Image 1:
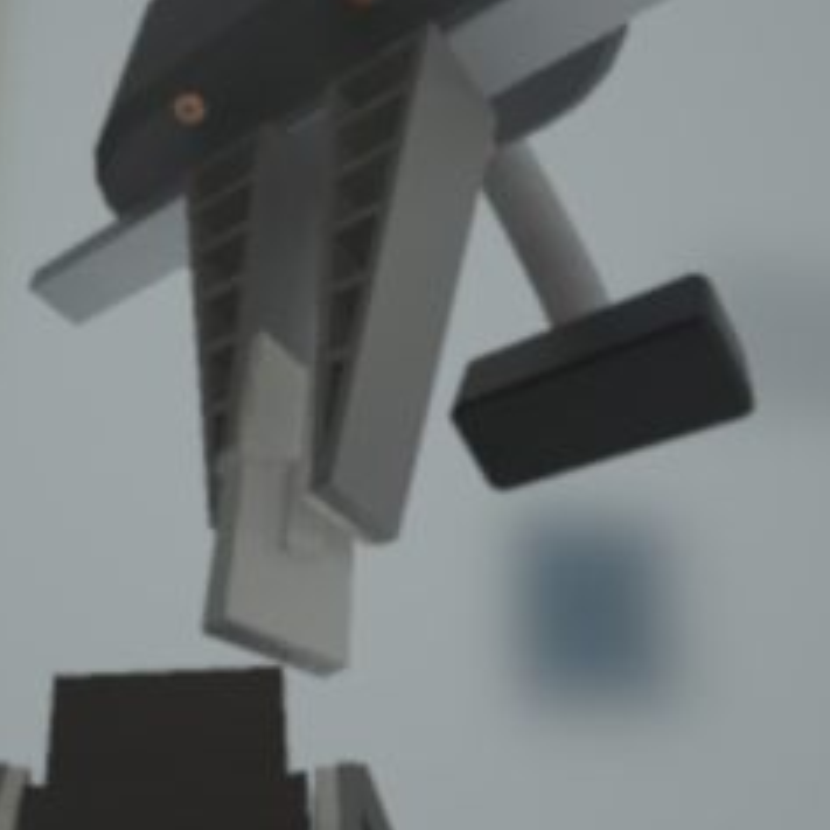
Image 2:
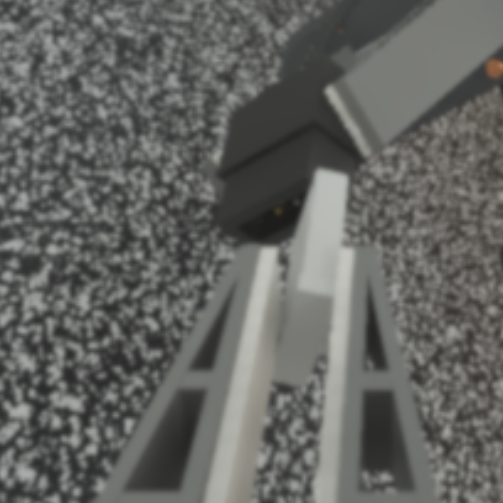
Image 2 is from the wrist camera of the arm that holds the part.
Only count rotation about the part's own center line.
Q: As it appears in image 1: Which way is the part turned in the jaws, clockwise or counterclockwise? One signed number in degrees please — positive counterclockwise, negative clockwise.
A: +17
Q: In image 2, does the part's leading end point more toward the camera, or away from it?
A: away
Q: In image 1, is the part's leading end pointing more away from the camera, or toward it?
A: toward
